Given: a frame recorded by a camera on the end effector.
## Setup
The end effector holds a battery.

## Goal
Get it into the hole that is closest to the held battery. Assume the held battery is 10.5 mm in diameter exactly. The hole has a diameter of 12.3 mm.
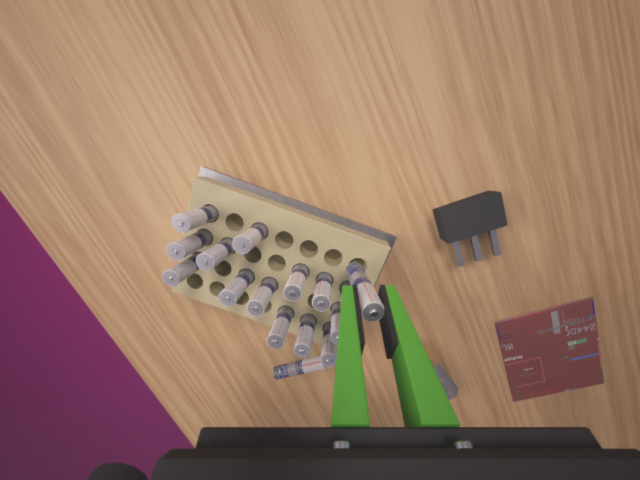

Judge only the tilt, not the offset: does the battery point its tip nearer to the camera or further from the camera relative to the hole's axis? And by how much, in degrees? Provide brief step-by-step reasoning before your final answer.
If it were straight, the battery would be seen about 23° from end-on
It's seen about 28° from end-on
Its tail end leans 28 - 23 = 5° further from the camera, so its tip points nearer to the camera
Final answer: nearer, 5°
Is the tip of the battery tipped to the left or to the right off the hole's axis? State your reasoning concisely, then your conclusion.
Tip at [354, 269]
30 mm back along its center line: [365, 295]
If it were straight, that would be at [357, 292]
The difference has a component of 7.5 px to the right
At about 2.04 px/mm, that's 7.5 / 2.04 = 3.7 mm
Its tail end leans asin(3.7 / 30) = 7° that way, so its tip points to the left
Final answer: left
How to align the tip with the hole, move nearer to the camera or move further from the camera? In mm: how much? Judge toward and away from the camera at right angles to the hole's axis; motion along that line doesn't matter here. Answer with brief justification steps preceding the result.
Tip at [354, 269], hole at [357, 266]
Gap along the axis ≈ 11.8 mm
Pushed straight in, it lands at [353, 262]
Its miss has a component of 4.8 px nearer to the camera
Scale that way ≈ 1.43 px/mm
Offset = 4.8 / 1.43 = 3.4 mm
Final answer: further, 3.4 mm
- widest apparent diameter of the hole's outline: 19 px
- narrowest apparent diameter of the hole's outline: 17 px
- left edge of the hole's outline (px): [348, 267]
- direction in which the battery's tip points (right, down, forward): [-0.06, -0.32, 0.94]
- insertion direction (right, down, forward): [0.08, -0.27, 0.96]
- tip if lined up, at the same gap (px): [359, 273]
